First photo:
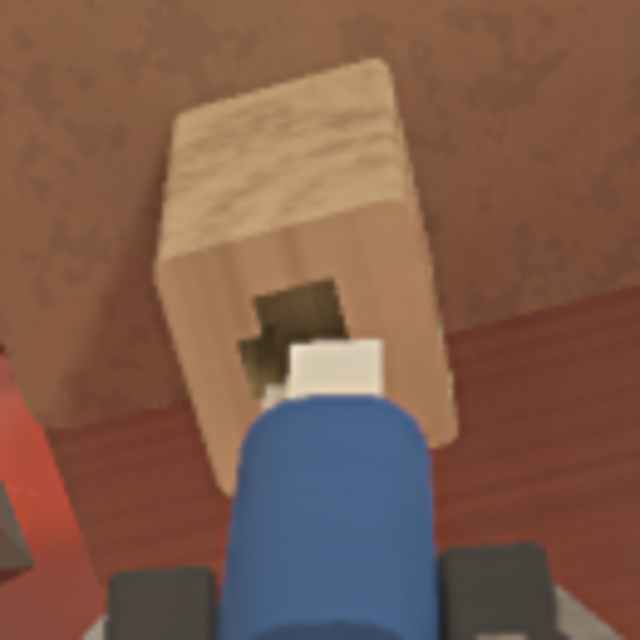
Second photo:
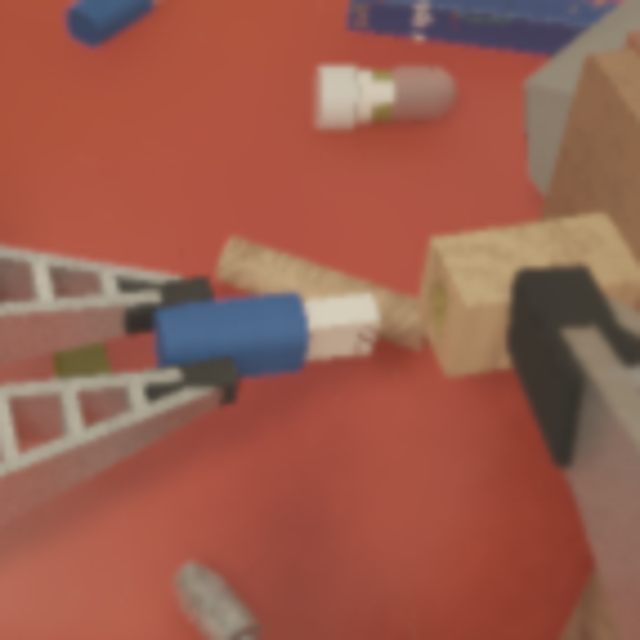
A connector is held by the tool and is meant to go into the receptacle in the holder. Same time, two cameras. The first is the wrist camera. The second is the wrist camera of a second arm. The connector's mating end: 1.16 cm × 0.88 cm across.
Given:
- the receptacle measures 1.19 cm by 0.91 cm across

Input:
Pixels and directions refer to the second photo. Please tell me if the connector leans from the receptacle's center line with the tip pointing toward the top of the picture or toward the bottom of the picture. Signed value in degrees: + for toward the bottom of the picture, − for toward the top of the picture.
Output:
+2
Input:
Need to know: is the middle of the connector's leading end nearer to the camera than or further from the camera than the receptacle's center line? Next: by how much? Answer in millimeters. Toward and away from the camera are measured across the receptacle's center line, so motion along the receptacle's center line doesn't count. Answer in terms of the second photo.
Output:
3 mm nearer
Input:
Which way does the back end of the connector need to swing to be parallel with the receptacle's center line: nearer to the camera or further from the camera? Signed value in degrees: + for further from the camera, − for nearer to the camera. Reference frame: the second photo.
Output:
-1
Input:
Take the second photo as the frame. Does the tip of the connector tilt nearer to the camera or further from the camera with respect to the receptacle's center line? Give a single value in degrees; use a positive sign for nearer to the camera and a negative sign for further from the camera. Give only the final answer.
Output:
+1
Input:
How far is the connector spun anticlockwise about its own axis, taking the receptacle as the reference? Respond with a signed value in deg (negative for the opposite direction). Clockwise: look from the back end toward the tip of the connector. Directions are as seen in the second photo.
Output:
-11
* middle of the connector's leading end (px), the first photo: (340, 413)
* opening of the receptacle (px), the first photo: (310, 354)
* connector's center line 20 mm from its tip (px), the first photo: (335, 538)
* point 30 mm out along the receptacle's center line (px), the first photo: (315, 526)
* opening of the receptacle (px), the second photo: (439, 308)
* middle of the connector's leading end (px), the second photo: (371, 323)
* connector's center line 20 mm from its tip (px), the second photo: (276, 334)
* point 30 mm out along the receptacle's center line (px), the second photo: (301, 330)
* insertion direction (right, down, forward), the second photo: [0.98, -0.17, 0.10]
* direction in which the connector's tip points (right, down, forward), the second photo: [0.99, -0.13, 0.09]
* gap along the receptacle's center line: 16 mm
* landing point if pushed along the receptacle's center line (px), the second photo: (444, 311)
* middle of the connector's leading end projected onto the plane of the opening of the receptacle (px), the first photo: (335, 330)
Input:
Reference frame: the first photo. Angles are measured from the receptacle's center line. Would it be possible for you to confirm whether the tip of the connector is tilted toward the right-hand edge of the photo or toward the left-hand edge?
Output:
It is tilted toward the right-hand edge.
